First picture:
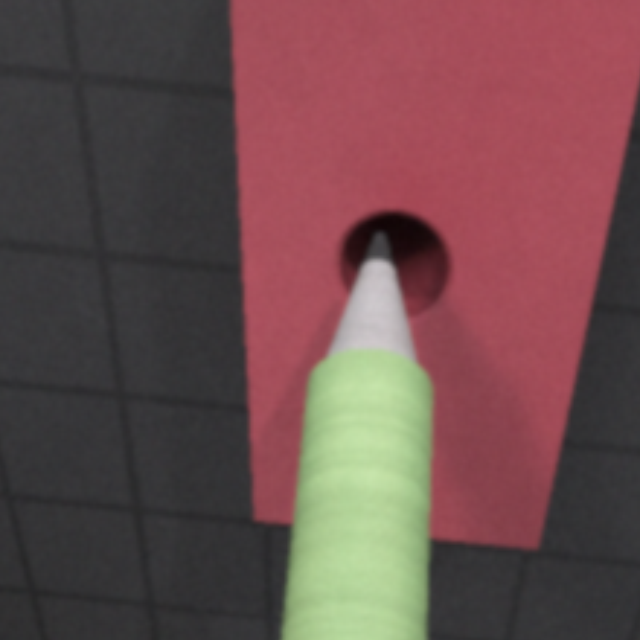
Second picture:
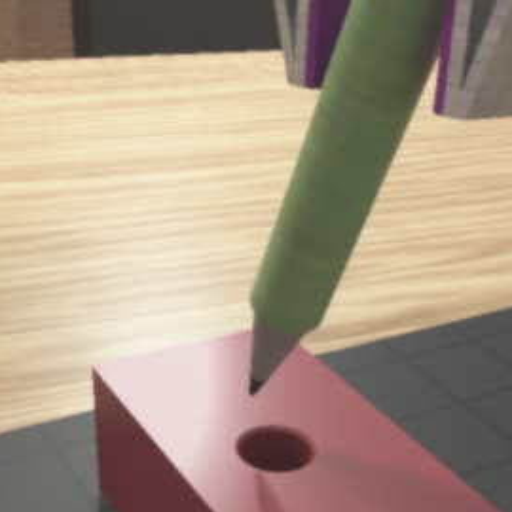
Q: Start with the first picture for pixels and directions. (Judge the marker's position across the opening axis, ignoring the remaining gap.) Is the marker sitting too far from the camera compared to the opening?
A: No
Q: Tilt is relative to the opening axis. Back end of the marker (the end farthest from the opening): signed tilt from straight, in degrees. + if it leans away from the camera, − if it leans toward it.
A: 19°
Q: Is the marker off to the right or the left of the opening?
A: It's off to the left.
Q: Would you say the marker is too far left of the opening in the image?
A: Yes
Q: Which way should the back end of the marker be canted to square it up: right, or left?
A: It should be canted left.
